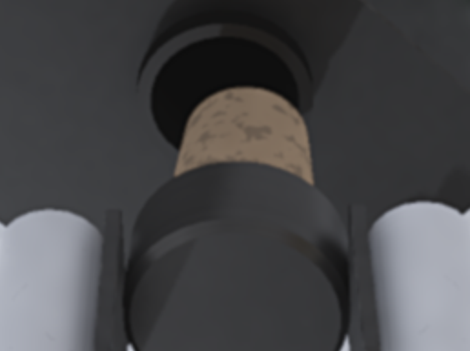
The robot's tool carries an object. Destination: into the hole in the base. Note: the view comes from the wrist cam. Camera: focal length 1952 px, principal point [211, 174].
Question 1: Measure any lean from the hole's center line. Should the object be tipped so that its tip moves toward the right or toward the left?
Its tip should move toward the left.
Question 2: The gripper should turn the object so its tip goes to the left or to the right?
So the tip goes to the left.
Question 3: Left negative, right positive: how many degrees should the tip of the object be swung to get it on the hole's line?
-2°
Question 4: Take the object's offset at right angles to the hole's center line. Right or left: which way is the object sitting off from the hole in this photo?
right
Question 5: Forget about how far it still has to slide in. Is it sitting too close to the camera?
No
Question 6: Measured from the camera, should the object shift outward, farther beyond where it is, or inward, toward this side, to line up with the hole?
Inward
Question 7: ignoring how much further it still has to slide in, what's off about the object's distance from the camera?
it's too far
